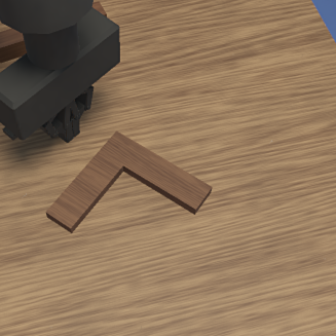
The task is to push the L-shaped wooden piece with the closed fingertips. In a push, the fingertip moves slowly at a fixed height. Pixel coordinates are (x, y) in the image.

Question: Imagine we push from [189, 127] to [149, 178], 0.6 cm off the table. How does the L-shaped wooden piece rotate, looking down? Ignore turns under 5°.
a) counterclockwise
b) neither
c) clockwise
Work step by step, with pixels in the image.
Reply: In the image, it goes mostly down.
The center of mass is at [125, 179].
The push's line passes right of the center of mass.
Pushing down, right of the center of mass, turns it clockwise.
Answer: c
